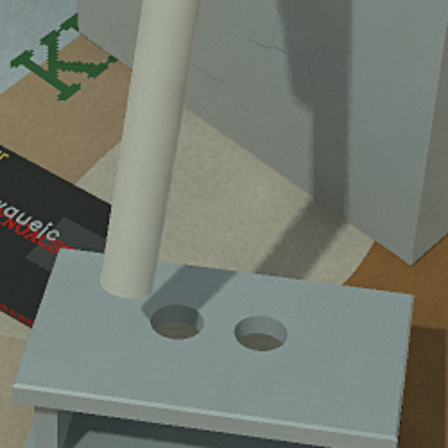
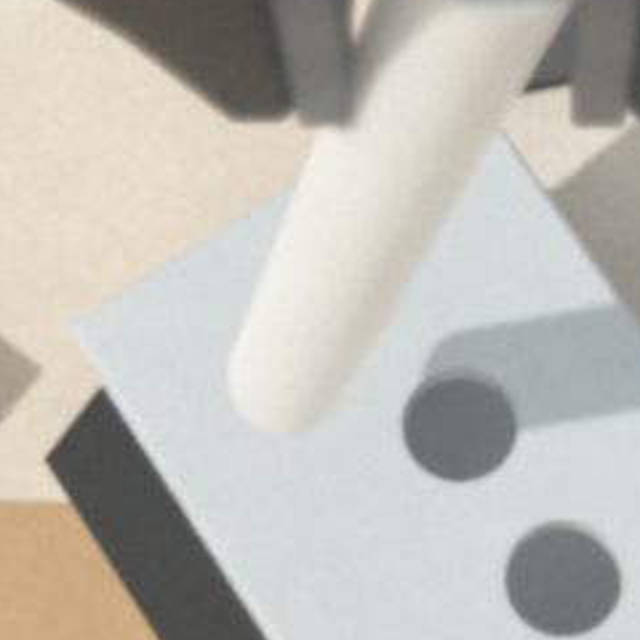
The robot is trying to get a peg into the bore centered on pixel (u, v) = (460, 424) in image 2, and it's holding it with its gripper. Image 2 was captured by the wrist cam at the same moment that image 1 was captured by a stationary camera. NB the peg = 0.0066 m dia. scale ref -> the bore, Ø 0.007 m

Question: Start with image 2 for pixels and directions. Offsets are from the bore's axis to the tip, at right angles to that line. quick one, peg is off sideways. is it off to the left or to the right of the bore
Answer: to the left
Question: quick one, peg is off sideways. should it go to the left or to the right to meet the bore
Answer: to the right
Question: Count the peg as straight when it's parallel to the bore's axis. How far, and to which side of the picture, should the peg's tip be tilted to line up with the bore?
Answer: 10° to the right
